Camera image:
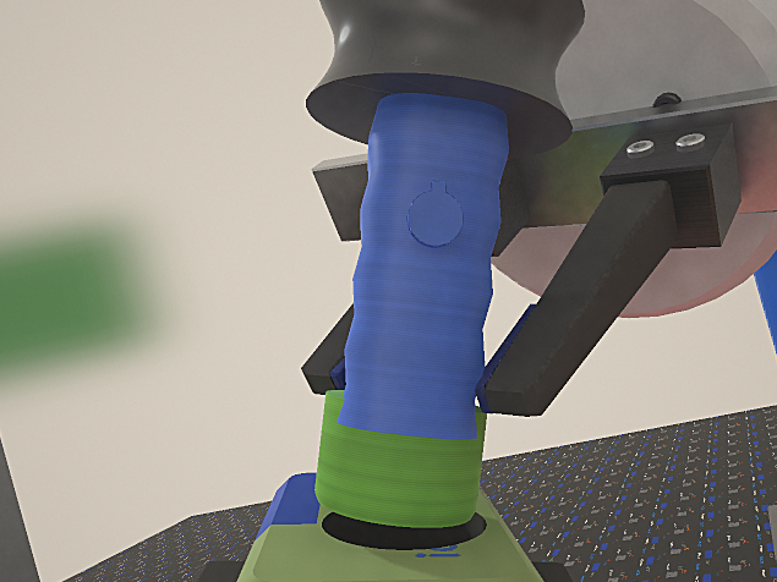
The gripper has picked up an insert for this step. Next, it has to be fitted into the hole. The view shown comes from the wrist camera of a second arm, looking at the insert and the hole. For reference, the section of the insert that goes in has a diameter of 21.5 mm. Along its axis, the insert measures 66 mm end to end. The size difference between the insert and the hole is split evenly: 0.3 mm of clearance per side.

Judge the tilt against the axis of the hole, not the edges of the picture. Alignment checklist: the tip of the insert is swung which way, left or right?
left

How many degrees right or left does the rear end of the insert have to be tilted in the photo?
6° left.

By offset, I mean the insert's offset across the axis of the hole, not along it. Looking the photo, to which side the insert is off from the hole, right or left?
Left

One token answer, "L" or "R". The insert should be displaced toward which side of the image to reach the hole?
R

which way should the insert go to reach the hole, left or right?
right

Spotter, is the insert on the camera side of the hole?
Yes

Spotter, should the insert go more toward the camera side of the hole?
No

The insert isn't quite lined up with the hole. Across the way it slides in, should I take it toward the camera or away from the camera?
away

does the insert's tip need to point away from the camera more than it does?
yes

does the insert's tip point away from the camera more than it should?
no
